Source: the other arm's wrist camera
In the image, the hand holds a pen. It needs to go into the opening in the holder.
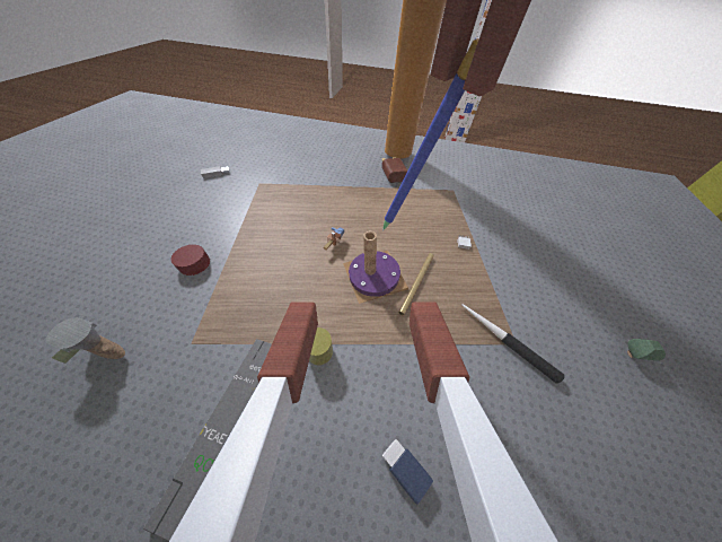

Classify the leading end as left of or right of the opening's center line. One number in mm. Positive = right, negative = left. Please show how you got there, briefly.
Leading end at [382, 230], opening at [370, 235]
Gap along the axis ≈ 11.4 mm
Pushed straight in, it lands at [382, 238]
Its miss has a component of 12.0 px right
Scale that way ≈ 0.97 px/mm
Offset = 12.0 / 0.97 = 12.4 mm
Answer: 12.4
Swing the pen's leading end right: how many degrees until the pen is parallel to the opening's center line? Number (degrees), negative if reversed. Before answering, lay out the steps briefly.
Leading end at [382, 230]
50 mm back along its center line: [402, 193]
If it were straight, that would be at [385, 187]
The difference has a component of 17.5 px right
At about 1.23 px/mm, that's 17.5 / 1.23 = 14.2 mm
Its tail end leans asin(14.2 / 50) = 16° that way, so its leading end points left
Answer: 16
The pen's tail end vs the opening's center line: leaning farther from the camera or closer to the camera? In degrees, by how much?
5° closer
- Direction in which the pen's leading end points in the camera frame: [-0.26, 0.48, 0.84]
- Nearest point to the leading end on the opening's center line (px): [370, 227]
